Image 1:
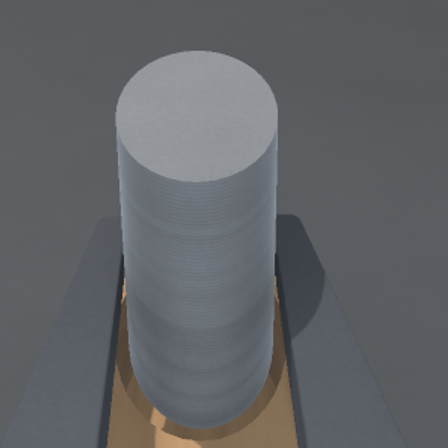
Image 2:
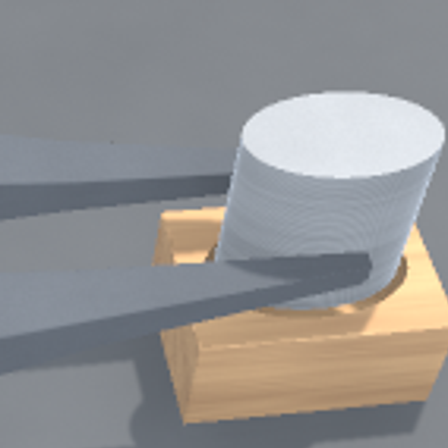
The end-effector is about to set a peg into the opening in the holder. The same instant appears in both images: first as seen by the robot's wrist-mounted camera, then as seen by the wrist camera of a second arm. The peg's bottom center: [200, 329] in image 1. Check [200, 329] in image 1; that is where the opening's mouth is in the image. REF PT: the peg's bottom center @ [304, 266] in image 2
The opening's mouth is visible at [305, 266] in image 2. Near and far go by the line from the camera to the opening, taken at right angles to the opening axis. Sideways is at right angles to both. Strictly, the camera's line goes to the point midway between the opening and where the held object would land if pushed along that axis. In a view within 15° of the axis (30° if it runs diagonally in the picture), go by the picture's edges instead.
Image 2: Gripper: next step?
It's lined up and straight, so push it straight in.
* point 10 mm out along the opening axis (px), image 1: [199, 281]
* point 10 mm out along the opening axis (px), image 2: [314, 237]
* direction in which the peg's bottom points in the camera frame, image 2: [-0.02, 0.66, 0.75]
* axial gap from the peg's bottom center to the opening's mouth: 0 mm
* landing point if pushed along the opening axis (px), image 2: [304, 267]
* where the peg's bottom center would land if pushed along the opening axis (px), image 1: [200, 330]
